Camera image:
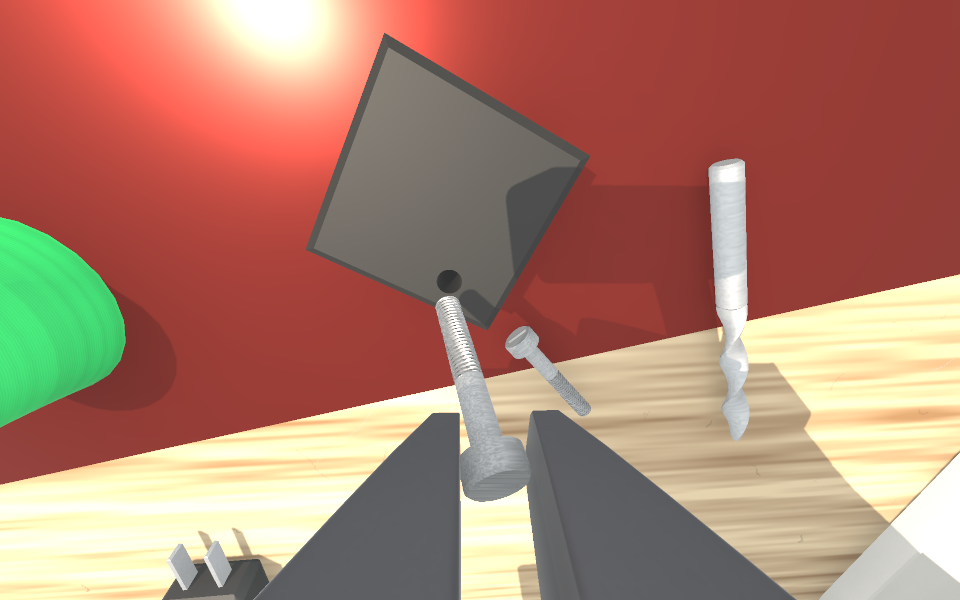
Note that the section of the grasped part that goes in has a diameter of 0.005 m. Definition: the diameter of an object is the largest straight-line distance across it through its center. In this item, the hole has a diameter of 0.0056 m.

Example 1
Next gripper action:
Swing the grasped part's rear end 13.5° left and 17.3° to the near side, pivoting on its tip. Move the grasped part 0.001 m to the near side. Then slide it straight in.
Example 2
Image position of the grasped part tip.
[447, 304]
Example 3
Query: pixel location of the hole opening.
[449, 281]
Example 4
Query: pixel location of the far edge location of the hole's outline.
[448, 293]
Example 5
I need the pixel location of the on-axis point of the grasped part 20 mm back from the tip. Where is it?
[470, 386]
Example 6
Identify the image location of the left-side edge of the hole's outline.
[436, 280]
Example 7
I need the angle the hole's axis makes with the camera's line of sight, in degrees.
20.6
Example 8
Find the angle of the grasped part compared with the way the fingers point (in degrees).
14.9
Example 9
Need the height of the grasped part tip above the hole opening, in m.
0.010
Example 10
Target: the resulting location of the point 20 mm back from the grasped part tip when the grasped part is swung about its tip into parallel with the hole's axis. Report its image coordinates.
[443, 358]
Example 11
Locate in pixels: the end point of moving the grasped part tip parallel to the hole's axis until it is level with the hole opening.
[448, 285]
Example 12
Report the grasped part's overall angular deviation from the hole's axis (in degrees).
21.8
